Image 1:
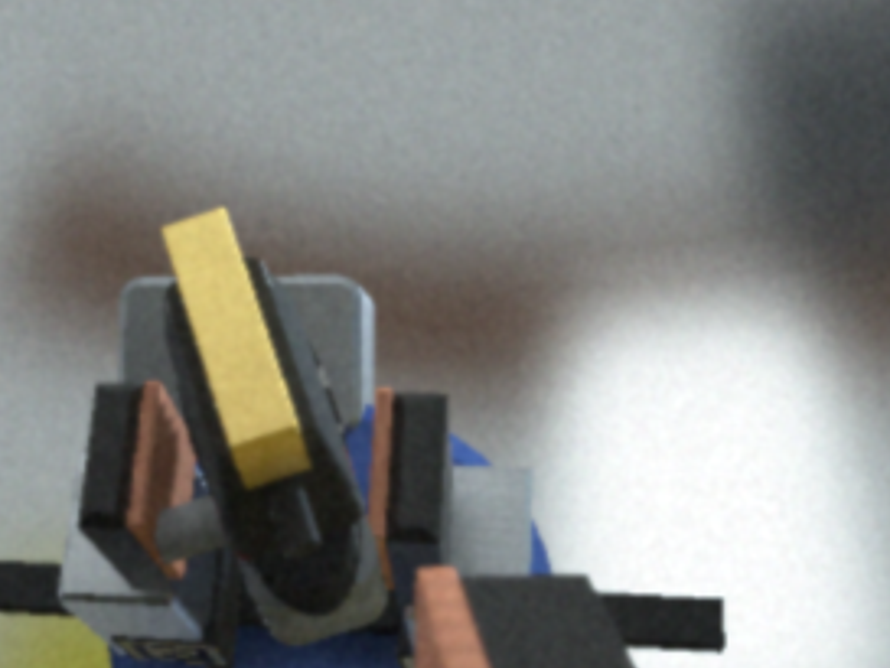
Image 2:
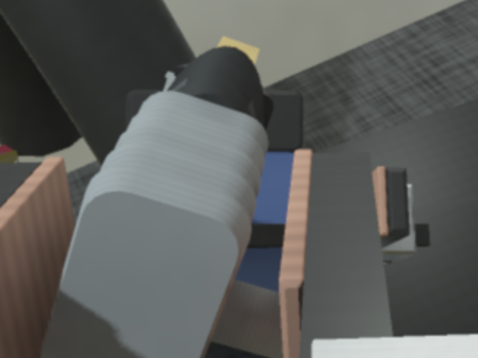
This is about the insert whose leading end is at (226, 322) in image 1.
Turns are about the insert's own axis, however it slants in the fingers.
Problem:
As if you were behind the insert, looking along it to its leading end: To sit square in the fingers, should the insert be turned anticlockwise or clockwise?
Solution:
anticlockwise
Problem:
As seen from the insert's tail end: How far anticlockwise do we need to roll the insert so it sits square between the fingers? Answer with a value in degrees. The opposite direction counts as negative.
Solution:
22
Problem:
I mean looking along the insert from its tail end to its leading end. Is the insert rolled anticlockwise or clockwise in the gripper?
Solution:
clockwise
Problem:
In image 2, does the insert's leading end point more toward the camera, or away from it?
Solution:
away
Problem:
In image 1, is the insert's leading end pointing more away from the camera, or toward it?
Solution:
toward
